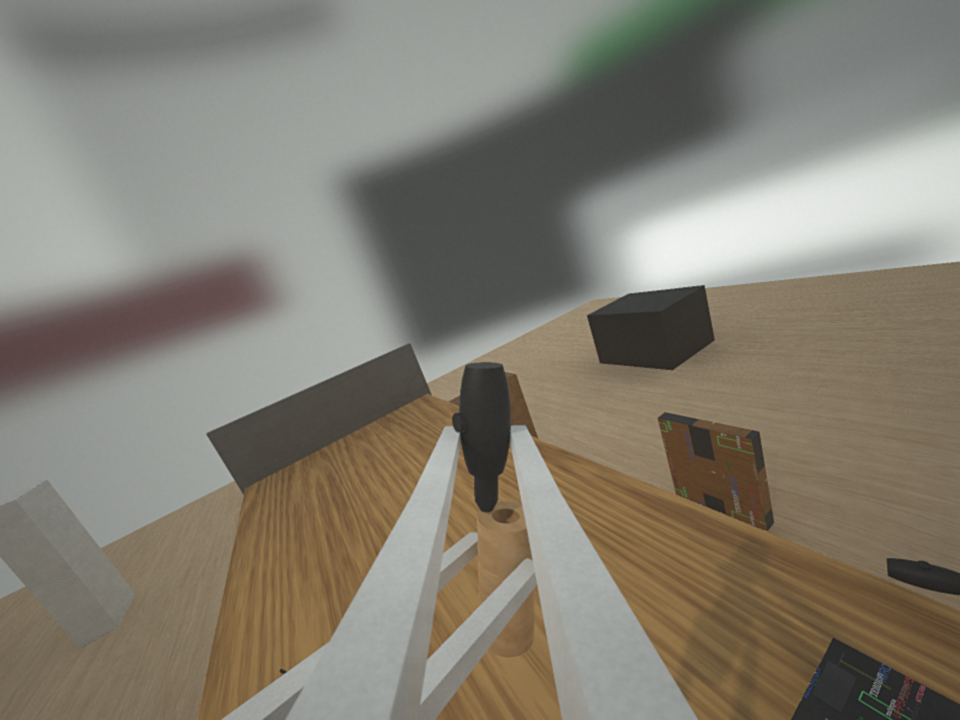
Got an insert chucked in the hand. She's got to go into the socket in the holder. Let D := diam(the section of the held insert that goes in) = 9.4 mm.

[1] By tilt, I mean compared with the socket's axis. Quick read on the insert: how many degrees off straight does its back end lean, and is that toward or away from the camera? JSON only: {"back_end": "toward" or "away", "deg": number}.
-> {"back_end": "toward", "deg": 2.2}
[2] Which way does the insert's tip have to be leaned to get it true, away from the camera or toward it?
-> Toward
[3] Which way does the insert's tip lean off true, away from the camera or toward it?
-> Away
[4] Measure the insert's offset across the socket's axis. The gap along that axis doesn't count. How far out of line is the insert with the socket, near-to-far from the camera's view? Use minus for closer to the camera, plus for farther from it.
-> +1.8 mm
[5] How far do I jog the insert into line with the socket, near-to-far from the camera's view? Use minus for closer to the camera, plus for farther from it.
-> -1.8 mm
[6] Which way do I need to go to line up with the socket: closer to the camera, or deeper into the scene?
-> Closer to the camera.
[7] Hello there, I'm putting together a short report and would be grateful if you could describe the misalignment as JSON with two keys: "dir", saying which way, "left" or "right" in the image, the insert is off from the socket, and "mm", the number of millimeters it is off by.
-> {"dir": "left", "mm": 7.4}
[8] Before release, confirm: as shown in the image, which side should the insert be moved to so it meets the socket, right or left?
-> Right
